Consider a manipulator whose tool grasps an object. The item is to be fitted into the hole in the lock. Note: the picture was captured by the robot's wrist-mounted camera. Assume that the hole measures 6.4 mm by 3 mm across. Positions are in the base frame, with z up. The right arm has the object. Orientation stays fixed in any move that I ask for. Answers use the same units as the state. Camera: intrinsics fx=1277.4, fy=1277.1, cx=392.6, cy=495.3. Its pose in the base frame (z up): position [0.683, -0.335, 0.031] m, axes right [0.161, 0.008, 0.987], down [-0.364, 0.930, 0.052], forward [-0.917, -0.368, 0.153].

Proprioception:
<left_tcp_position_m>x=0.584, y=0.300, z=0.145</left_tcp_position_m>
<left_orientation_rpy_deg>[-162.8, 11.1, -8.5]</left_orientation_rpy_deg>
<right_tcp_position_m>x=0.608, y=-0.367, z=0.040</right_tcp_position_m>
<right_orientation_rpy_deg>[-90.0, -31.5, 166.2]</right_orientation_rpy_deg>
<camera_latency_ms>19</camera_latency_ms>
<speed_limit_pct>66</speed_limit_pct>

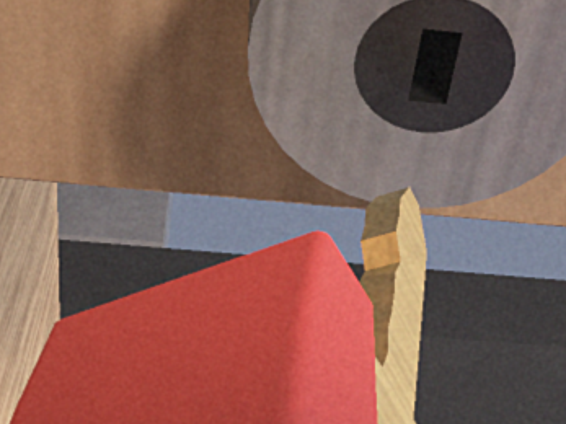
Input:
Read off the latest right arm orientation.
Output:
[-90.0, -31.5, 166.2]

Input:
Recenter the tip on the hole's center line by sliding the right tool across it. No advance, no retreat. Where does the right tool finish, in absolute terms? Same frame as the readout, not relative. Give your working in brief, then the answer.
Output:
Now at x=0.608, y=-0.367, z=0.040
Move by x=0.007, y=-0.002, z=0.002
x: 0.608 + 0.007 = 0.615
y: -0.367 - 0.002 = -0.369
z: 0.040 + 0.002 = 0.042
Answer: x=0.615, y=-0.369, z=0.042
